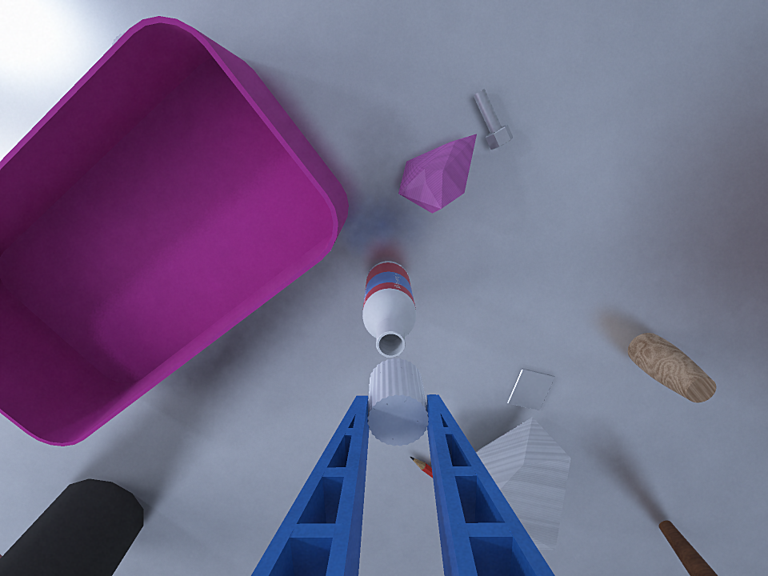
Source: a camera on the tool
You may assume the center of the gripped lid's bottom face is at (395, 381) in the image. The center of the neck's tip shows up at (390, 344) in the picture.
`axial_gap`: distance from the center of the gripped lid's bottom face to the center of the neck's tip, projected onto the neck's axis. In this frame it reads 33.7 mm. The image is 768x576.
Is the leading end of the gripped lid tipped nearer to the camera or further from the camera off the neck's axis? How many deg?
0°
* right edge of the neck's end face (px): (405, 344)
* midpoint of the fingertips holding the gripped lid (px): (397, 410)
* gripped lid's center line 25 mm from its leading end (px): (398, 420)
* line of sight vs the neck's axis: 27°
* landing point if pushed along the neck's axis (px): (393, 343)
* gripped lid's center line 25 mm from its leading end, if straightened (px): (398, 420)
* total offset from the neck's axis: 1 mm
